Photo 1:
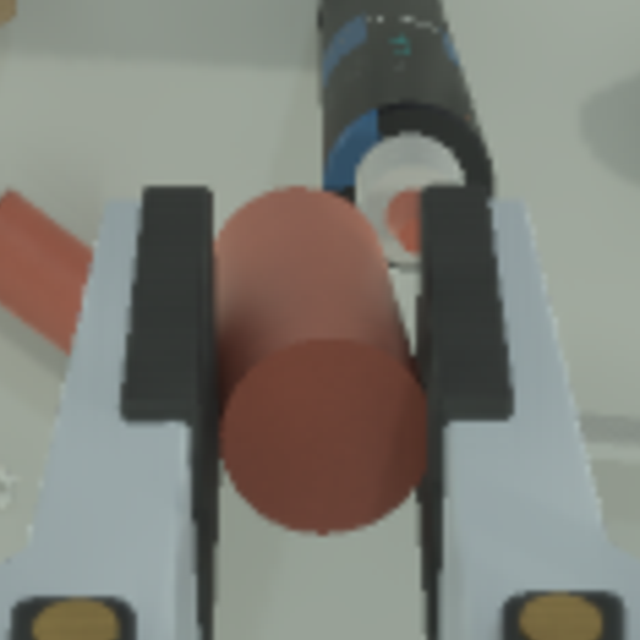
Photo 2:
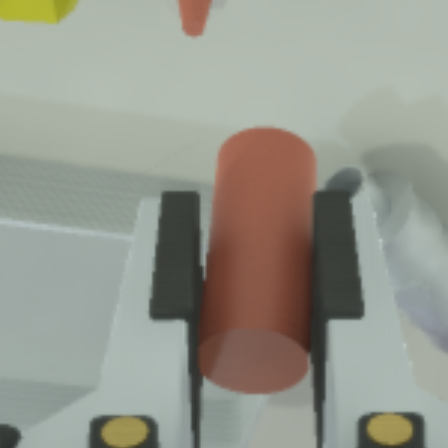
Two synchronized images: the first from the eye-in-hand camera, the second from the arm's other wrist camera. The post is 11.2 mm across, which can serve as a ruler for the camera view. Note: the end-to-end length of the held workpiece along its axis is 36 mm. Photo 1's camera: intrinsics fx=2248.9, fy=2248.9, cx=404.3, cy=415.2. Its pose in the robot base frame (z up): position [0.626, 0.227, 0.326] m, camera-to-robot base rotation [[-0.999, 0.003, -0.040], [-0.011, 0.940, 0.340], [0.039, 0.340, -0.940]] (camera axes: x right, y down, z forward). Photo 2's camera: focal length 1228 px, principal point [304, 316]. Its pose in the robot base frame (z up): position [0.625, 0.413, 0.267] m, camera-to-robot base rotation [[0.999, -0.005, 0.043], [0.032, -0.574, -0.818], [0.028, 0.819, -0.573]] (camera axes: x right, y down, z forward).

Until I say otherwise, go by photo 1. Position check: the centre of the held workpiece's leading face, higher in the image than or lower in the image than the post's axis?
Higher
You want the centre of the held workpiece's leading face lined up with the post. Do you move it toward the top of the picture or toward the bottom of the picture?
Down
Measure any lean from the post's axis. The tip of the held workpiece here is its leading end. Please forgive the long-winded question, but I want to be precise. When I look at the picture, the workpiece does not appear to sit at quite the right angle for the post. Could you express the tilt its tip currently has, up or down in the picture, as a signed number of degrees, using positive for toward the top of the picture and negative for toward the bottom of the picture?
+3°
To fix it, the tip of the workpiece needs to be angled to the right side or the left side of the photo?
It needs to be angled to the right side.
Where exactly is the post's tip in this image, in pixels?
[417, 236]
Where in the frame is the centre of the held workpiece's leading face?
[297, 270]
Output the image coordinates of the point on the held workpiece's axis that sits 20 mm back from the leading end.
[312, 355]
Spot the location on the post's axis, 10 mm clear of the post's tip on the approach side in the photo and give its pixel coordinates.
[422, 266]
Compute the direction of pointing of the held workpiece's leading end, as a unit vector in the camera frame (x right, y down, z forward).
[-0.10, -0.38, 0.92]
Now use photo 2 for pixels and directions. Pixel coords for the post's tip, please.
[193, 28]
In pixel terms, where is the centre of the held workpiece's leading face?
[267, 162]
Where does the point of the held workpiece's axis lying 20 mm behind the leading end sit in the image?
[259, 267]
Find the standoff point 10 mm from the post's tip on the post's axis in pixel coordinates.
[192, 74]
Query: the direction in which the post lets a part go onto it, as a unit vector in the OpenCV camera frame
[-0.03, -0.82, 0.57]
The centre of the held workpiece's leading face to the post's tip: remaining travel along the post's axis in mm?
24.2 mm
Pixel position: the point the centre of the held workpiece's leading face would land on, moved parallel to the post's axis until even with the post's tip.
[265, 47]
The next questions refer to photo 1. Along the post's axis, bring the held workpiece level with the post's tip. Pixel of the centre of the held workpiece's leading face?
[298, 198]
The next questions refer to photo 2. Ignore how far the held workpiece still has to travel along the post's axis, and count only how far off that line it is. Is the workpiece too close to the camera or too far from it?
Too far
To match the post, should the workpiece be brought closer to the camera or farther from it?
Closer
